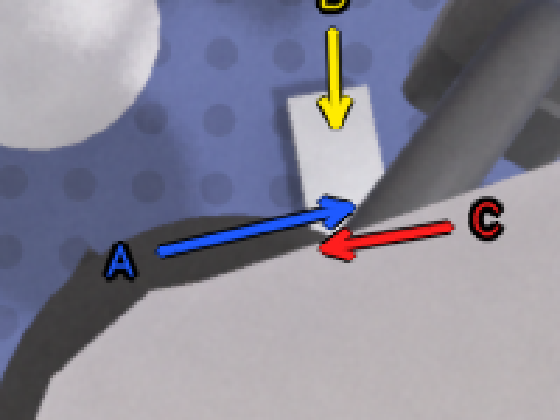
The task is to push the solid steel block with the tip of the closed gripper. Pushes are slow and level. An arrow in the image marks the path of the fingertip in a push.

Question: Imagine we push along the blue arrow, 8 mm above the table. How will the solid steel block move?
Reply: It slides, and turns counterclockwise by about 50° (seen from above).
